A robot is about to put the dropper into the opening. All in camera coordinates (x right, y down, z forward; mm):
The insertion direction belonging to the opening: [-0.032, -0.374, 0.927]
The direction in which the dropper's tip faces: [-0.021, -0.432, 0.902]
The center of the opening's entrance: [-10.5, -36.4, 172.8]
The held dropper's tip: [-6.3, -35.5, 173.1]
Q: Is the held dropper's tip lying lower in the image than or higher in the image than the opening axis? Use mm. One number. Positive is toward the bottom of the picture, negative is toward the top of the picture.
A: +1

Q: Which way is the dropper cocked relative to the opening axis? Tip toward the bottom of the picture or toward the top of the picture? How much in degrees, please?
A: Up, 3.6 degrees

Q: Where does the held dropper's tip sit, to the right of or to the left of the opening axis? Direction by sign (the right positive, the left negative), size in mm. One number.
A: +4

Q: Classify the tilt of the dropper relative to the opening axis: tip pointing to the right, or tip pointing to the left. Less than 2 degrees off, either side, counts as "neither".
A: neither
